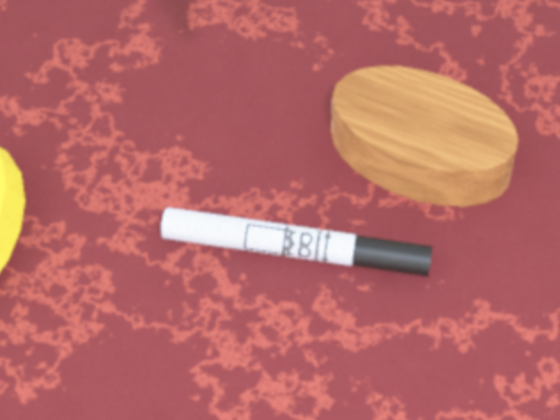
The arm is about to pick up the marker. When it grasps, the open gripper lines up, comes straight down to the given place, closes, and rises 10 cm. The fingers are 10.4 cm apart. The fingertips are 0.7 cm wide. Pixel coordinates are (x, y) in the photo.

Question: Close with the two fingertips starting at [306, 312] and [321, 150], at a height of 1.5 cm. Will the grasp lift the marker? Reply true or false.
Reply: false
